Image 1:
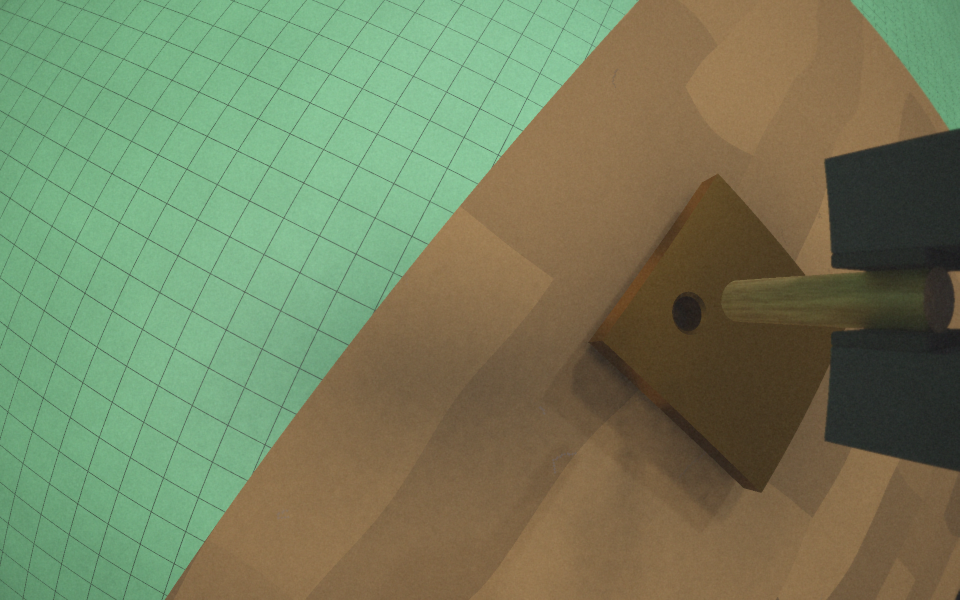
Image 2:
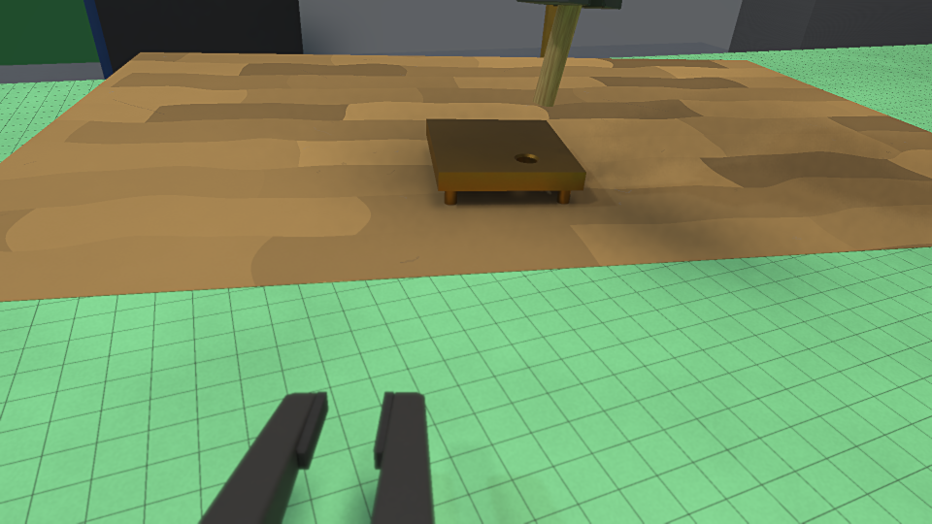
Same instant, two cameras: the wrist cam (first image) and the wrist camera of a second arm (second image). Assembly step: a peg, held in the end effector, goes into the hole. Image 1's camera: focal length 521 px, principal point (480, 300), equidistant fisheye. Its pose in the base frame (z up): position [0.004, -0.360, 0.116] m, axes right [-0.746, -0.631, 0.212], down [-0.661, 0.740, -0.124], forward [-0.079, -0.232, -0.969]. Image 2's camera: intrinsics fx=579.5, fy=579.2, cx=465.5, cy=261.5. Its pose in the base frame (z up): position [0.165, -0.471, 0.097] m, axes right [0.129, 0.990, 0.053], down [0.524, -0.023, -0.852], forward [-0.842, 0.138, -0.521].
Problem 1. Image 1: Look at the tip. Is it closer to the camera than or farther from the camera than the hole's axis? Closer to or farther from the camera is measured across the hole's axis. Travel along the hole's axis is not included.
Closer
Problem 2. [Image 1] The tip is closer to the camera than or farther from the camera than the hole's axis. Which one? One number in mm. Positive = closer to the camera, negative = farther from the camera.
4.2
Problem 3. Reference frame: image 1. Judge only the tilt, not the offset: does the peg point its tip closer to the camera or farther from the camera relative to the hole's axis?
Farther
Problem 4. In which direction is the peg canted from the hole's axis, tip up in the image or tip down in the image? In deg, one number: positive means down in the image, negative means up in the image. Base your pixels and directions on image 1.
-6
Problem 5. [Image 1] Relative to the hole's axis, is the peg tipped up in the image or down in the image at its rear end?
Down
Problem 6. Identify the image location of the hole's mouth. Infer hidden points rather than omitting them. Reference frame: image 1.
(689, 313)
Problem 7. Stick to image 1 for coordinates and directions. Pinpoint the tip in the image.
(737, 301)
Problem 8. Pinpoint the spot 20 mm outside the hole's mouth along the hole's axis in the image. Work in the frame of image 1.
(745, 303)
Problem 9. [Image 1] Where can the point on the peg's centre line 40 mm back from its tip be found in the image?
(900, 299)
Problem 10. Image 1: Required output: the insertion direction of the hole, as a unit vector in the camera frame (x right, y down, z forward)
[-0.21, 0.12, 0.97]
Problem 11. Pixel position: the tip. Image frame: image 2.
(543, 103)
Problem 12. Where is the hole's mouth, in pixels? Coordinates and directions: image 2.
(527, 158)
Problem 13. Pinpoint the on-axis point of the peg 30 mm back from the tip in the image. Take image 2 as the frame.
(566, 16)
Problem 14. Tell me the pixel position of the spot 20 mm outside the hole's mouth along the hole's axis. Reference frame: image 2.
(532, 107)
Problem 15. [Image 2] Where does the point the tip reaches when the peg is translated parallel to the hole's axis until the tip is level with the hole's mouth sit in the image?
(535, 161)
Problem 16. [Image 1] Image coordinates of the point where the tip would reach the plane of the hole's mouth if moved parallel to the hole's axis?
(675, 313)
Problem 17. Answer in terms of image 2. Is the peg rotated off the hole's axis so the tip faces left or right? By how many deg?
Left, 9°
